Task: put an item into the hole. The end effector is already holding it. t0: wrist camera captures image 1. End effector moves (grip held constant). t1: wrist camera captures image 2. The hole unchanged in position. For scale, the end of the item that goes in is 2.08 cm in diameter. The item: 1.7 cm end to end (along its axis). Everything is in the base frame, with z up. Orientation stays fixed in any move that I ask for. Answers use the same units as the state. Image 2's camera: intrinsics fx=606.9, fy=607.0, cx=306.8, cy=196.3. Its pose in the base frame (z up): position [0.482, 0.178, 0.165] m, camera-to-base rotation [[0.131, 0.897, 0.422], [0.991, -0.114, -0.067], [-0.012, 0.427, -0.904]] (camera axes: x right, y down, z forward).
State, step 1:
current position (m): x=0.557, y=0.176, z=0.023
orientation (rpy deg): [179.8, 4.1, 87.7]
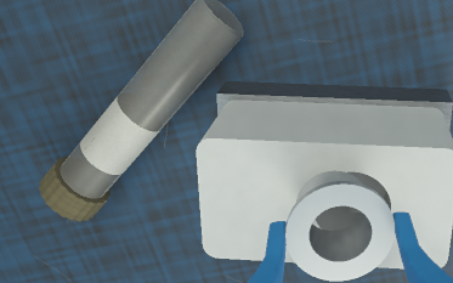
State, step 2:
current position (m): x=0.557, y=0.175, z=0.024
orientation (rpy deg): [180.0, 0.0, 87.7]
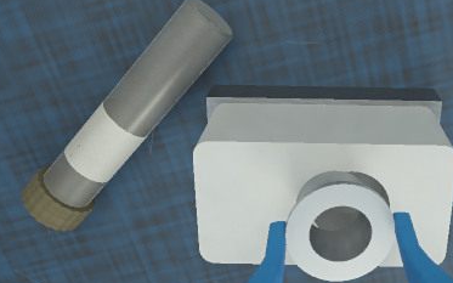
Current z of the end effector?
0.024
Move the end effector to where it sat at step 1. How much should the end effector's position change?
x=0.000, y=0.001, z=-0.001
